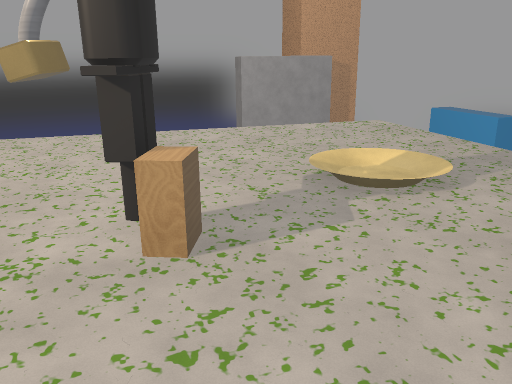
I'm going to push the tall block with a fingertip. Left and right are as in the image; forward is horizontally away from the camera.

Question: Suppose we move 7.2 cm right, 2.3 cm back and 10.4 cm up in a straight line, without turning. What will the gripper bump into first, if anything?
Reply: The tall block
